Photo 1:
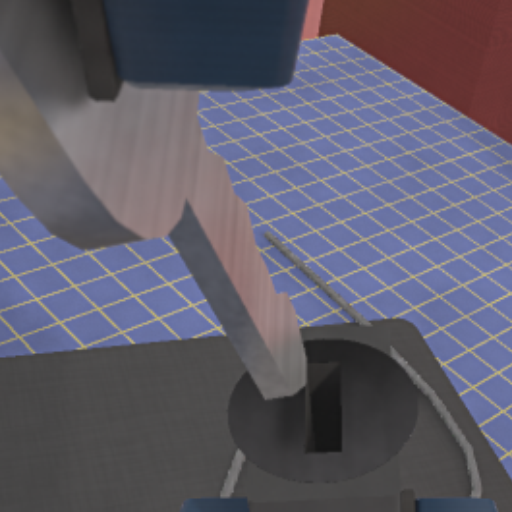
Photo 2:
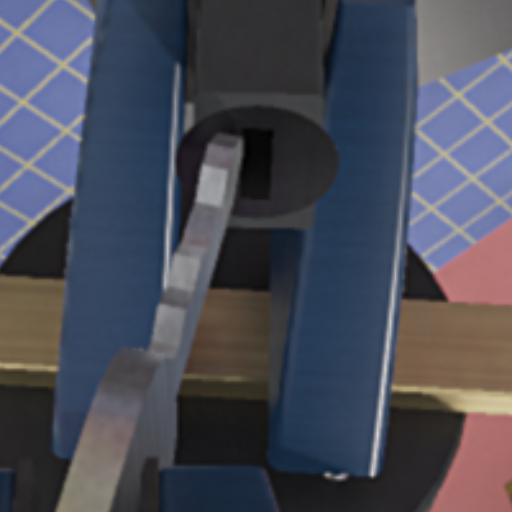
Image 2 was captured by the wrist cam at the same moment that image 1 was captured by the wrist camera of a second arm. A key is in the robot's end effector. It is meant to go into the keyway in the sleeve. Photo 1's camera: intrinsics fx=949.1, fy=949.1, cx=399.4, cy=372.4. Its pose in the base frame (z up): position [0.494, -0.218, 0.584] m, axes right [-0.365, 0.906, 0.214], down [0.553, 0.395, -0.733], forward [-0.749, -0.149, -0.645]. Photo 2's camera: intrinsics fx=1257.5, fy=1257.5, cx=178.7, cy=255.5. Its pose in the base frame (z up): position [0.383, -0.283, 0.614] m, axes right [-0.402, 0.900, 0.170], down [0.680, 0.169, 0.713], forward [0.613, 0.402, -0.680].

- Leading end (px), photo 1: [292, 373]
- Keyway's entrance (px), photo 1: [323, 406]
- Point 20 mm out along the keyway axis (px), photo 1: [302, 188]
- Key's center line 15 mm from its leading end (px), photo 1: [224, 243]
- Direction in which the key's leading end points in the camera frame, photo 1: [0.21, 0.56, 0.80]
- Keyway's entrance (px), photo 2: [256, 164]
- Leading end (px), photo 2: [229, 144]
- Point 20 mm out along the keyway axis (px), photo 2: [252, 352]
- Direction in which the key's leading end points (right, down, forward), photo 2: [0.26, -0.83, 0.50]
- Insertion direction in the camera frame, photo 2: [0.05, -0.78, 0.62]
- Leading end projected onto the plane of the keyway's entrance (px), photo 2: [229, 139]
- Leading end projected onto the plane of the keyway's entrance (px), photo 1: [293, 377]

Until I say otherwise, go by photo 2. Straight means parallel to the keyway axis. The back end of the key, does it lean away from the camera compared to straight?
Yes

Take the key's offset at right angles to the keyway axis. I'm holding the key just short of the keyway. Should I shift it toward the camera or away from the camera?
I should shift it away from the camera.

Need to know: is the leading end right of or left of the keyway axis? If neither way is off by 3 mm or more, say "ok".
ok

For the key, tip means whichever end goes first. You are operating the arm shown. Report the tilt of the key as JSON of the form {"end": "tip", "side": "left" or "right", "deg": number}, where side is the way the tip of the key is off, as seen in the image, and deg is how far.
{"end": "tip", "side": "right", "deg": 12.1}

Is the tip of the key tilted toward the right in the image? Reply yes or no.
yes
